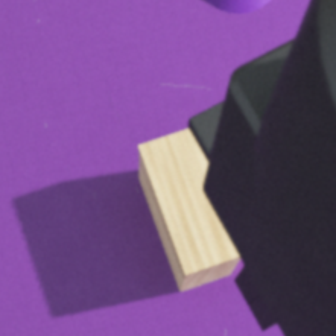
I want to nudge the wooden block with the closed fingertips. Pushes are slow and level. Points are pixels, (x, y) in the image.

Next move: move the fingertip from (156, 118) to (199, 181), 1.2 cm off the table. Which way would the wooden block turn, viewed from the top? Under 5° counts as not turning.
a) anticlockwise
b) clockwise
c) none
b
